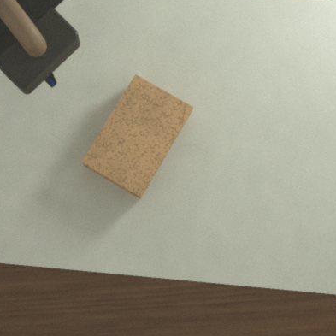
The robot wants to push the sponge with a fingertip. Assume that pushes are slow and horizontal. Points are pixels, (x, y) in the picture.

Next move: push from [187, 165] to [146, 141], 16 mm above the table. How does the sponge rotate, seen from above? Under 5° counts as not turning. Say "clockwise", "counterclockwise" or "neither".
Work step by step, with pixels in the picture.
In the picture, it goes mostly left.
The center of mass is at [137, 137].
The push's line passes through the center of mass.
Pushing left, through the center of mass, slides it with almost no turn.
Answer: neither
